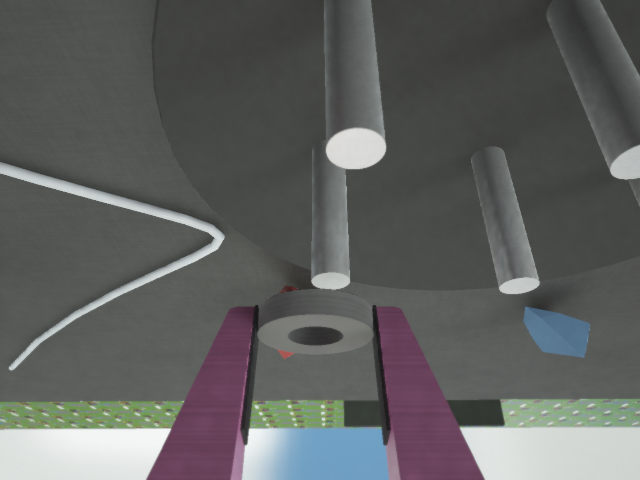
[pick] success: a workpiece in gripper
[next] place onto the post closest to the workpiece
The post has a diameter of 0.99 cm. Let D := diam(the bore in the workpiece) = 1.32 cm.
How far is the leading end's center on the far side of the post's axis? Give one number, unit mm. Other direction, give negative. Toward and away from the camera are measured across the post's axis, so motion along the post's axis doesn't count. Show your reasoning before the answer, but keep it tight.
Leading end at (315, 312), post at (330, 281)
Gap along the axis ≈ 9.1 mm
Pushed straight on, it lands at (315, 278)
Its miss has a component of 3.1 px towards the camera
Scale that way ≈ 1.75 px/mm
Offset = 3.1 / 1.75 = 1.8 mm
Answer: -1.8

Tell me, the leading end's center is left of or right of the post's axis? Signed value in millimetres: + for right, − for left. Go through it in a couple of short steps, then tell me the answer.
Leading end at (315, 312), post at (330, 281)
Gap along the axis ≈ 9.1 mm
Pushed straight on, it lands at (315, 278)
Its miss has a component of 15.3 px left
Scale that way ≈ 3.93 px/mm
Offset = 15.3 / 3.93 = 3.9 mm
Answer: -3.9

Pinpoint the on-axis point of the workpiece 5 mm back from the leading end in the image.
(315, 331)

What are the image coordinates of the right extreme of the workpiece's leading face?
(371, 311)

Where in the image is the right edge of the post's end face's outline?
(350, 281)

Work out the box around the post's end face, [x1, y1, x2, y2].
[311, 272, 350, 289]

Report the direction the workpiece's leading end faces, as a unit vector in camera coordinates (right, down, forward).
[0.00, -0.86, 0.51]

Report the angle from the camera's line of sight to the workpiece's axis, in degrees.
68

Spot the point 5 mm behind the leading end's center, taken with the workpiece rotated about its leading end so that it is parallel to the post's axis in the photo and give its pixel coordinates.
(315, 331)

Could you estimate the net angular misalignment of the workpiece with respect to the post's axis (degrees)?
0
